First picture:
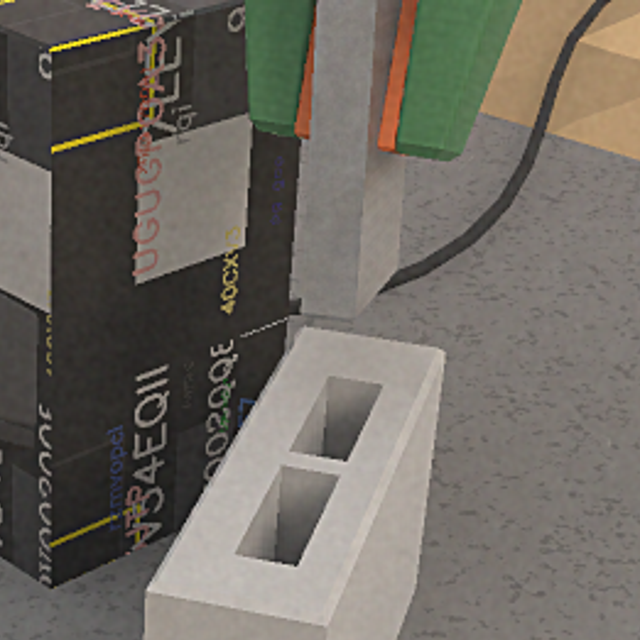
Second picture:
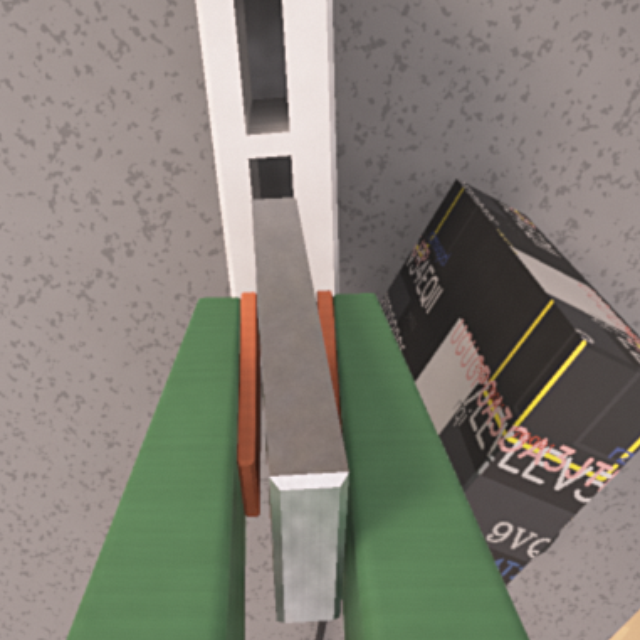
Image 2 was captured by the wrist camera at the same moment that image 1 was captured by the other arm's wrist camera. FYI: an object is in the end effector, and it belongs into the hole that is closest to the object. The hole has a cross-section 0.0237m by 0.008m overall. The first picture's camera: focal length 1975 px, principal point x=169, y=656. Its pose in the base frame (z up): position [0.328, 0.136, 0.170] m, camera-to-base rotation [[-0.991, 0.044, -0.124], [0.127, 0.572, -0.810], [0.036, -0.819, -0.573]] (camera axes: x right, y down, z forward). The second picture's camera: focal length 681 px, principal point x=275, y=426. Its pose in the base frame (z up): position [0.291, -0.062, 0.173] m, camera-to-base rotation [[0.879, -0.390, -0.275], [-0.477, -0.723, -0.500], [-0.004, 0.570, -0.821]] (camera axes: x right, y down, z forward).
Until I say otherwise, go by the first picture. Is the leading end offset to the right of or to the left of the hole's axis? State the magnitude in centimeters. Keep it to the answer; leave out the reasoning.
Right, 0.01 cm
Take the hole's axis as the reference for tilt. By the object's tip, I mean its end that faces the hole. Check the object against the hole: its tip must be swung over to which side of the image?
Left
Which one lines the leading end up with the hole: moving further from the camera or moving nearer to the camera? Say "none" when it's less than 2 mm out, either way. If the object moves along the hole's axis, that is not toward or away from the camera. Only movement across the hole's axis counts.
none
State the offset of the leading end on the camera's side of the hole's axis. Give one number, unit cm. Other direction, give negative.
-0.14
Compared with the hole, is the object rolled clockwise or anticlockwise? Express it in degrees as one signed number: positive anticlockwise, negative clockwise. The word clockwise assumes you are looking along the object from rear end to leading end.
-3
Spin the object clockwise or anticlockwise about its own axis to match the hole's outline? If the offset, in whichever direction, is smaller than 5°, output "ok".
ok
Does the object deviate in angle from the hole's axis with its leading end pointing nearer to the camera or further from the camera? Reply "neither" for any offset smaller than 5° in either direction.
Nearer
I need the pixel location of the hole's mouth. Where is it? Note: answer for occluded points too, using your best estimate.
x=337, y=417
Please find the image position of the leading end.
x=350, y=296
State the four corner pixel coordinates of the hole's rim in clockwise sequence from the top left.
x=329, y=375, x=383, y=384, x=347, y=461, x=288, y=451
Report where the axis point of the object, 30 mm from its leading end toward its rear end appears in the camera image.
x=365, y=66
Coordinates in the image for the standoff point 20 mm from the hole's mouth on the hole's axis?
x=350, y=282
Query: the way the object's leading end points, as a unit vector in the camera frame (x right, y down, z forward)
[-0.02, 0.88, 0.47]
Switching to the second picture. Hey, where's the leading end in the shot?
x=275, y=261
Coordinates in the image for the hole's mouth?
x=274, y=221
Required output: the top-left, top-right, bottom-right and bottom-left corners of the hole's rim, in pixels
x=248, y=158, x=291, y=155, x=298, y=277, x=259, y=280
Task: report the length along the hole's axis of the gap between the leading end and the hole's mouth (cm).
1.73 cm
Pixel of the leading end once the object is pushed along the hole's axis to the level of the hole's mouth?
x=275, y=228
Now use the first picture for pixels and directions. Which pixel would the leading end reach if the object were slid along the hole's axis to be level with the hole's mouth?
x=339, y=412
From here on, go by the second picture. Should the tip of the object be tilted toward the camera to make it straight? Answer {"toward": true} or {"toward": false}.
{"toward": false}
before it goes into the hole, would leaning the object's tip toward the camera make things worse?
yes
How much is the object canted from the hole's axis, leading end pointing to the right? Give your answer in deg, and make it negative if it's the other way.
-3
